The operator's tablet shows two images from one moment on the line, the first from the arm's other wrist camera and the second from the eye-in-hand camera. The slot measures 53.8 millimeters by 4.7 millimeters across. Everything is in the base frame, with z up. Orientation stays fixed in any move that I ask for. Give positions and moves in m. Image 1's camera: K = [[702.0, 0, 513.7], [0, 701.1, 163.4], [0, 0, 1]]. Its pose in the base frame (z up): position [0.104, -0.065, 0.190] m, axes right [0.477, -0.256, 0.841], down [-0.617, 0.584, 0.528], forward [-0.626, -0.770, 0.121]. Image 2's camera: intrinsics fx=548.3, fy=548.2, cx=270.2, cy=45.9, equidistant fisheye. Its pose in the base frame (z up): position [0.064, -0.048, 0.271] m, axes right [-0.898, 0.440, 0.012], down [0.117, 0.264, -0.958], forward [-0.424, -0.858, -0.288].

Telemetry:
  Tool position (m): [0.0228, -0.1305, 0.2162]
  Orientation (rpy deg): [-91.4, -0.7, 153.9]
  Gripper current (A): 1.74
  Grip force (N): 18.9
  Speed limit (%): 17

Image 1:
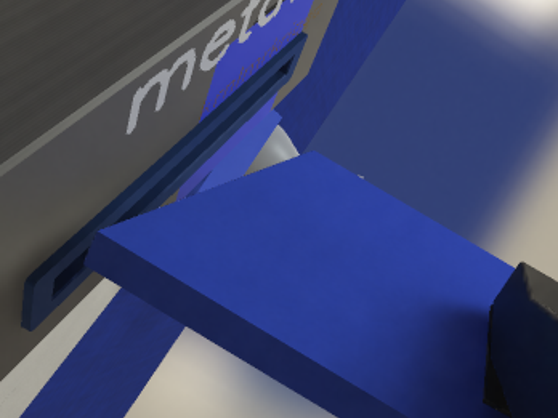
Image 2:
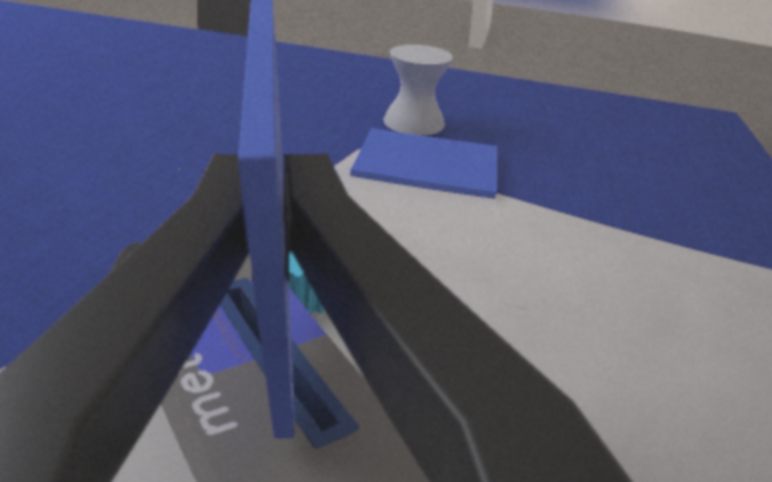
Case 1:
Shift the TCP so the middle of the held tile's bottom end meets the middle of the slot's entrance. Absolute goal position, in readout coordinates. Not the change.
[0.0229, -0.1335, 0.2094]
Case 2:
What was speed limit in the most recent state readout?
17%
